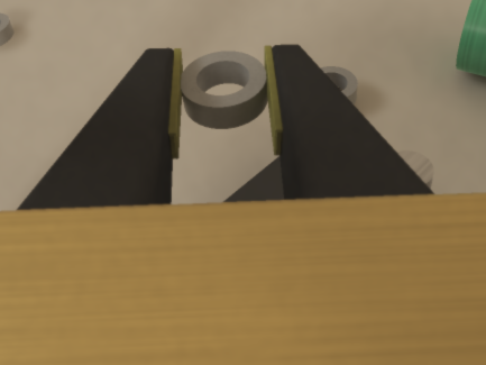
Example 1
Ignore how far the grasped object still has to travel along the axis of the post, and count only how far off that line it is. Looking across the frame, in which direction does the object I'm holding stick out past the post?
To the left.

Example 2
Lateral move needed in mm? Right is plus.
33.7 mm

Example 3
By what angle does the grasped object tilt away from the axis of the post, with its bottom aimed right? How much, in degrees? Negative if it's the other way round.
0

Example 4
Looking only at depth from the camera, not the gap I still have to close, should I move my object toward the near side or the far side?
Toward the near side.

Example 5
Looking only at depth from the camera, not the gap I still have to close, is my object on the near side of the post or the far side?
It's on the far side.
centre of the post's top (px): x=409, y=168
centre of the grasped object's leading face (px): x=226, y=100
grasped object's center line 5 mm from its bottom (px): x=223, y=81
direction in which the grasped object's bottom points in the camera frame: [0.08, 0.75, 0.66]
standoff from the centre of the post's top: 1.6 mm
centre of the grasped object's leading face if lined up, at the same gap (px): x=410, y=161
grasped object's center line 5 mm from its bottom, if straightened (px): x=223, y=81
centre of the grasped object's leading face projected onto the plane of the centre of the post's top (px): x=226, y=106
